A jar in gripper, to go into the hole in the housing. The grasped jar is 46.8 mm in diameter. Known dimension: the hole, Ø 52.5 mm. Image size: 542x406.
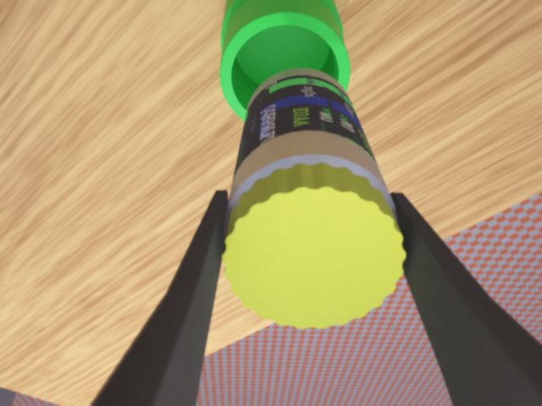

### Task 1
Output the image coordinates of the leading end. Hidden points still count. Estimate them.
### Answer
[299, 121]

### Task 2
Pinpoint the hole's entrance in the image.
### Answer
[285, 79]

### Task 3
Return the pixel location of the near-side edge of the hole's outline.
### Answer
[279, 25]

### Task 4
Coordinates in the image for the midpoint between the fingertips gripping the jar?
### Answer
[307, 207]

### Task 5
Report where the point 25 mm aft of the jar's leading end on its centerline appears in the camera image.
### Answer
[301, 144]

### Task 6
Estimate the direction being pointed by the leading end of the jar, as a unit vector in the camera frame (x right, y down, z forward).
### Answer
[0.02, -0.52, 0.85]

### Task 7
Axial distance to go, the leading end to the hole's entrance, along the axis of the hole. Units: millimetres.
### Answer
33.1 mm

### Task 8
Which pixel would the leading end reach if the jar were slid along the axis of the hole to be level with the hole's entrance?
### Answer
[294, 83]

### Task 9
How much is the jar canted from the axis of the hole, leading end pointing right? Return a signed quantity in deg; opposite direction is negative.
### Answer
1

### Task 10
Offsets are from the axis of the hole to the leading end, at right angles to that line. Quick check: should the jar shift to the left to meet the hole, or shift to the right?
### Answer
It should shift to the left.

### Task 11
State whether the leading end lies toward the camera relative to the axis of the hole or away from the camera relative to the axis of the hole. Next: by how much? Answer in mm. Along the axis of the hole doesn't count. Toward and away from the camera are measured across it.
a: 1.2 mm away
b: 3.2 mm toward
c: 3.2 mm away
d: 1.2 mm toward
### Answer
c

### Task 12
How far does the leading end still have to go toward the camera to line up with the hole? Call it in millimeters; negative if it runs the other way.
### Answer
3.2

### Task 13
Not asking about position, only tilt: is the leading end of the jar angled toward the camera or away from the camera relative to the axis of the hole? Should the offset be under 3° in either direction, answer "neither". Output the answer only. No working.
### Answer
away
